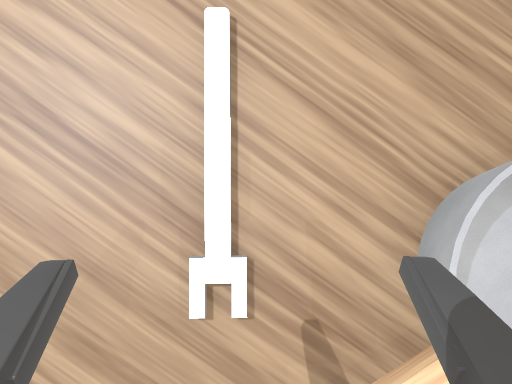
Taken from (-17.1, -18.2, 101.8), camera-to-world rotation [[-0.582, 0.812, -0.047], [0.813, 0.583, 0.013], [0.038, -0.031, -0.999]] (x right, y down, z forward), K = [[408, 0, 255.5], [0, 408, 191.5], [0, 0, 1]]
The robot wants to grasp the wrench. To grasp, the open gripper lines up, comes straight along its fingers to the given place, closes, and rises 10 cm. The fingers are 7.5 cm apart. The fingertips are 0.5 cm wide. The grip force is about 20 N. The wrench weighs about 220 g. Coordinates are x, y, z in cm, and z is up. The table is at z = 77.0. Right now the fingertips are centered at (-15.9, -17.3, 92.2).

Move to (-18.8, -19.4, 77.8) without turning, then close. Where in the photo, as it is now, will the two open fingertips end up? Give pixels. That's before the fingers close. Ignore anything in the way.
(175, 168) and (302, 168)

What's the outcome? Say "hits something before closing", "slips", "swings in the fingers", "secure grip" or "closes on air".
secure grip
